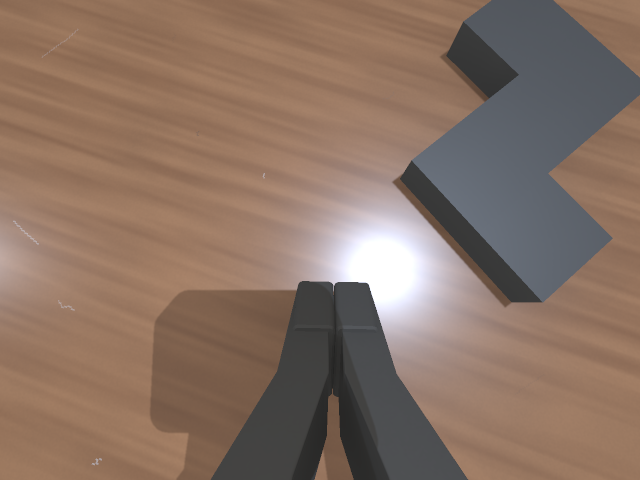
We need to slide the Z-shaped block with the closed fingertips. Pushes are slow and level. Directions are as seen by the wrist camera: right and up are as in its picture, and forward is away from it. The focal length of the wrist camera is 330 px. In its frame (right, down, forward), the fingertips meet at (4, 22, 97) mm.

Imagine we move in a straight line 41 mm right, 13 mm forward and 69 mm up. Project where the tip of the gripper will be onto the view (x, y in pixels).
(455, 100)

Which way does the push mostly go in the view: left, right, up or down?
up

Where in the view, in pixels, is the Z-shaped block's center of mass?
(518, 134)

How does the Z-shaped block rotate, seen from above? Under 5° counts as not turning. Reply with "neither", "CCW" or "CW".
CW

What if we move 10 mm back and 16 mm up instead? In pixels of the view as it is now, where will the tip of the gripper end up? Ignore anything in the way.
(333, 261)

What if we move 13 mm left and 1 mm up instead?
(286, 311)

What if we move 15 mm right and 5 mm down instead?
(382, 332)

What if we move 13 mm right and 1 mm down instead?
(375, 318)
